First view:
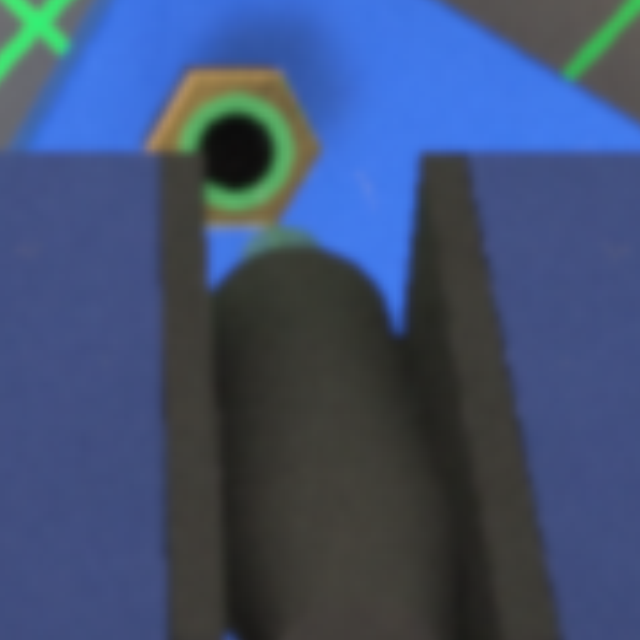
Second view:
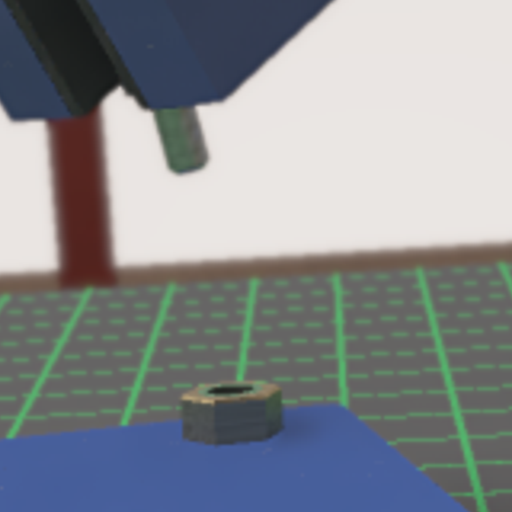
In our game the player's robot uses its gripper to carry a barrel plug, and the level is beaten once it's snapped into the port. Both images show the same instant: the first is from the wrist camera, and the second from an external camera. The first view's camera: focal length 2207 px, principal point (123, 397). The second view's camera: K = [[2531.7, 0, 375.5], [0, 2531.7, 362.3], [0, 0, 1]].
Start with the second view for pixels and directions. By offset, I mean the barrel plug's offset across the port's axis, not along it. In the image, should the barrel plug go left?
No

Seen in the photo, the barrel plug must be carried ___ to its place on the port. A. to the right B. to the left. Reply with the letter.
A

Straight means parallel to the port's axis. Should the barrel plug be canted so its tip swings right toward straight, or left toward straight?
Left

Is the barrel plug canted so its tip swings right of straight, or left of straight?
Right

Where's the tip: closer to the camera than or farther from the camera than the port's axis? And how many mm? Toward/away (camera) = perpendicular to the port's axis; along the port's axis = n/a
1.2 mm closer

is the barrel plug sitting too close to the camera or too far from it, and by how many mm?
too close to the camera, 1.2 mm
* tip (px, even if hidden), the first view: (282, 263)
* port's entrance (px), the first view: (235, 152)
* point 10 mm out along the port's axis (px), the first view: (255, 171)
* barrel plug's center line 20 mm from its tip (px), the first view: (307, 405)
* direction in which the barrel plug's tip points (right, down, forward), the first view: [0.00, -0.42, 0.91]
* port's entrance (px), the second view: (230, 390)
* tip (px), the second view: (191, 170)
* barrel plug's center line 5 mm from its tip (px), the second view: (180, 131)
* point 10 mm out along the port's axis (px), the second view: (224, 311)
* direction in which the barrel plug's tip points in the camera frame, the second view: [0.25, 0.93, 0.25]
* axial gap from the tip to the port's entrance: 27.8 mm
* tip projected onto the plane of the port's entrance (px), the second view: (207, 393)
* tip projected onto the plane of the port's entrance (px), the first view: (221, 193)
